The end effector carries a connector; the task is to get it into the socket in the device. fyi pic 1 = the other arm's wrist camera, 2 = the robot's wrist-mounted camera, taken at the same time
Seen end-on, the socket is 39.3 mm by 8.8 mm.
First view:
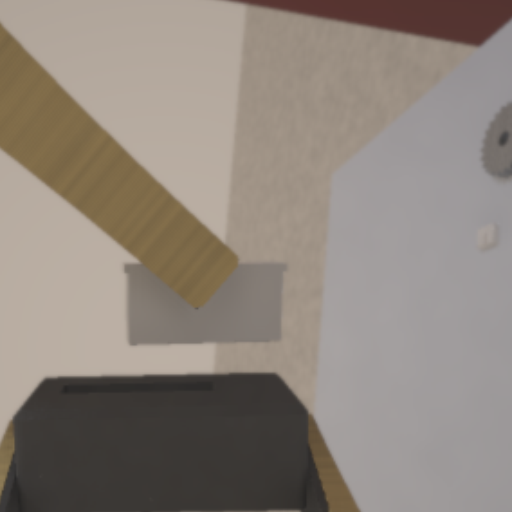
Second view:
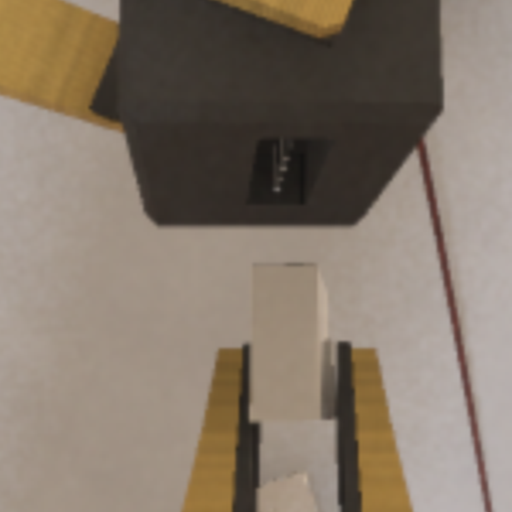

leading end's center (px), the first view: (203, 340)
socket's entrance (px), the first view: (138, 387)
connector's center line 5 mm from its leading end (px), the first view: (203, 321)
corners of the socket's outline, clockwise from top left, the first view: (64, 384), (213, 381), (216, 390), (59, 393)
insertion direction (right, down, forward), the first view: [0.02, 0.98, 0.18]
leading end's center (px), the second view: (293, 280)
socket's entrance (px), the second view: (284, 176)
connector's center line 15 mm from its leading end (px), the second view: (294, 386)
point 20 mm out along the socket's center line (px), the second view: (287, 329)
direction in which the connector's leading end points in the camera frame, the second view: [-0.01, -0.98, 0.17]
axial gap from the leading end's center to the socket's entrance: 0.0115 m
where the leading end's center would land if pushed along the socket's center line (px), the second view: (292, 201)
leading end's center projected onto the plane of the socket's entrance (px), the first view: (203, 384)

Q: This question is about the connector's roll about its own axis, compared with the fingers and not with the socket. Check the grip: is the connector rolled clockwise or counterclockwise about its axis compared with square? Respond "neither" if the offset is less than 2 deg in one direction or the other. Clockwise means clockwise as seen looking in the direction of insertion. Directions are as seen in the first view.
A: counterclockwise

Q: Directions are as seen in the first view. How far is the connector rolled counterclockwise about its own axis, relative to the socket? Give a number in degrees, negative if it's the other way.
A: 8

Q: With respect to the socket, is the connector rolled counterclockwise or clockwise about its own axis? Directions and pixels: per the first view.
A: counterclockwise

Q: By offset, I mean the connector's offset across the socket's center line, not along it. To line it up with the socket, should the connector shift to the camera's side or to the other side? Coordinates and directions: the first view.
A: the camera's side
